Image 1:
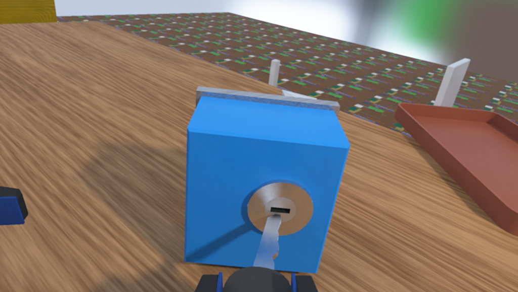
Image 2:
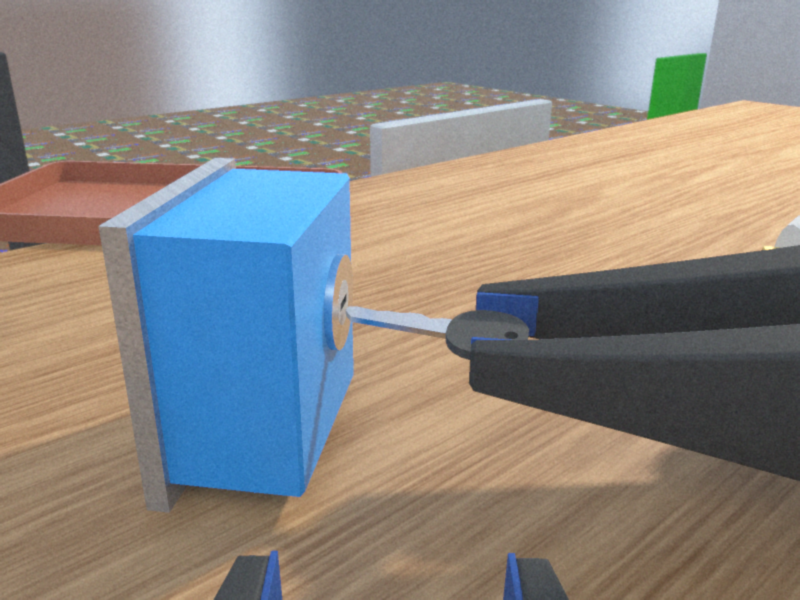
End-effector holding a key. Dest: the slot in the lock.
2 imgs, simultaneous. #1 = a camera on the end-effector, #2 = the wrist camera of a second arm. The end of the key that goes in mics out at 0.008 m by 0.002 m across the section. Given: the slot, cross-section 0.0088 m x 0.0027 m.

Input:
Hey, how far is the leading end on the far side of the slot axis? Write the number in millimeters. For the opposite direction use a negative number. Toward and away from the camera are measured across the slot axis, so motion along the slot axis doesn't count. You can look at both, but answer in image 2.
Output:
0.2
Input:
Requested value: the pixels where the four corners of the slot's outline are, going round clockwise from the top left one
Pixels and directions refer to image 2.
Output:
(346, 292), (346, 300), (340, 312), (340, 304)
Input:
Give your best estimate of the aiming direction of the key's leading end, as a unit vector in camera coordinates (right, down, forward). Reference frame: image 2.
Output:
[-0.94, -0.15, 0.31]
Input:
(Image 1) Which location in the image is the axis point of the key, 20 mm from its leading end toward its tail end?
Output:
(269, 247)
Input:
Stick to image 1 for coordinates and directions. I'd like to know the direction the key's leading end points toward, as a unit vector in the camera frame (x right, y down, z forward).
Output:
[0.21, -0.44, 0.87]
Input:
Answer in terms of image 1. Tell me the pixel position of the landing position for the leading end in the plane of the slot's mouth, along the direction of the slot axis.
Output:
(277, 214)
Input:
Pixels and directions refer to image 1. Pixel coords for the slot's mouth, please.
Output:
(280, 210)
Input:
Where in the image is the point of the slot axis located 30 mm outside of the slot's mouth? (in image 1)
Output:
(284, 260)
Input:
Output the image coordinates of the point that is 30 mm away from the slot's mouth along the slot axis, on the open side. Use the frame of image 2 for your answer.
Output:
(440, 309)
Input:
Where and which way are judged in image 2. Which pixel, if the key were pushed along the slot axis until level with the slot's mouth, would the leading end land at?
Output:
(342, 310)
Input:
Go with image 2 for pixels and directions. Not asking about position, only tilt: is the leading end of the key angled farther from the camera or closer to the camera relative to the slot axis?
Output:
Farther
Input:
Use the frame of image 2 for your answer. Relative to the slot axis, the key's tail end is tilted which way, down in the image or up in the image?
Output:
Down
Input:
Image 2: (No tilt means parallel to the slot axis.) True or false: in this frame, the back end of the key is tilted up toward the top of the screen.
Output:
False
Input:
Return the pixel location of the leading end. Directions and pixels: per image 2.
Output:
(347, 311)
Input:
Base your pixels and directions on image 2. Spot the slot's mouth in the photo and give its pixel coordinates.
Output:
(343, 302)
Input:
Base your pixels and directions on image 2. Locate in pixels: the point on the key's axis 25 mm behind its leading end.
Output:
(424, 324)
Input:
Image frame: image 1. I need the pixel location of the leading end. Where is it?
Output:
(277, 216)
